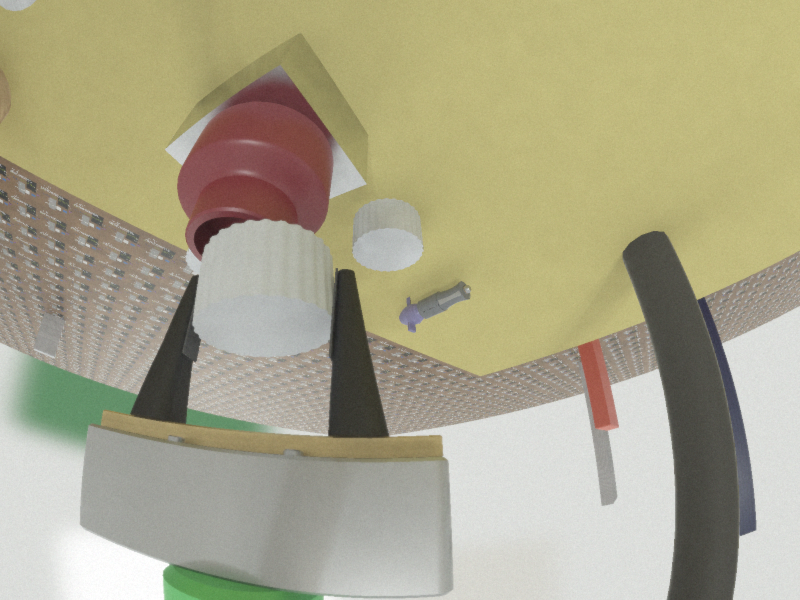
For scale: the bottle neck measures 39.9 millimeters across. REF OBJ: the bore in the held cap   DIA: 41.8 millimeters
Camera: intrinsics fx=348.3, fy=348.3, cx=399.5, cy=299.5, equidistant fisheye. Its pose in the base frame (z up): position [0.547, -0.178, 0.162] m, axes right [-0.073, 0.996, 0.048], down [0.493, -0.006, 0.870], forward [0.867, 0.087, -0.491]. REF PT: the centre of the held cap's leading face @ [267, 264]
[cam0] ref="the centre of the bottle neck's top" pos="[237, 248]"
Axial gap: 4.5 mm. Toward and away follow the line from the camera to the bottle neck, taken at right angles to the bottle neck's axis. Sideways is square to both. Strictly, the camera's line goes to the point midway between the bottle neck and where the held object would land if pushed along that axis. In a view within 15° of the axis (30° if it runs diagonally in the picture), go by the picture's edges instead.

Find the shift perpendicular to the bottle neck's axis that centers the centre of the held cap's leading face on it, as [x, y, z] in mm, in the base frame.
[-3.7, -11.3, 0.0]
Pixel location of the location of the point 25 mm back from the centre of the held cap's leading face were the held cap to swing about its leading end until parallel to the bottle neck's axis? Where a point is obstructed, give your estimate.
[256, 330]
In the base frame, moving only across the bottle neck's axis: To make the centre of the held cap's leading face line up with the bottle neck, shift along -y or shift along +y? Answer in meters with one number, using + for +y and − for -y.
-0.0113
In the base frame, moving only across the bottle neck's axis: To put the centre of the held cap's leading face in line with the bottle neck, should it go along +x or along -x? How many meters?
-x, 0.0037 m
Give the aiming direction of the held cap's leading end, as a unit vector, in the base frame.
[-0.02, -0.11, -0.99]
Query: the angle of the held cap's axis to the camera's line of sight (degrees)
55°
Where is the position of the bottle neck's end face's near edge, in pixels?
[243, 213]
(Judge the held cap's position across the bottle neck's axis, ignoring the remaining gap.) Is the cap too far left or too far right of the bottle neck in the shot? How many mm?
Right, 11.8 mm
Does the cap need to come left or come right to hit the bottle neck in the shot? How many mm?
Left, 11.8 mm
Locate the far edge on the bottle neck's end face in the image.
[232, 276]
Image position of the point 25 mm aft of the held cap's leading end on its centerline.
[265, 330]
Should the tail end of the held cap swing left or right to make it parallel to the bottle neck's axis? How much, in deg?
left, 6°
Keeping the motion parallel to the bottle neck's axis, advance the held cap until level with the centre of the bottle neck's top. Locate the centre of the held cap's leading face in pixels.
[269, 253]
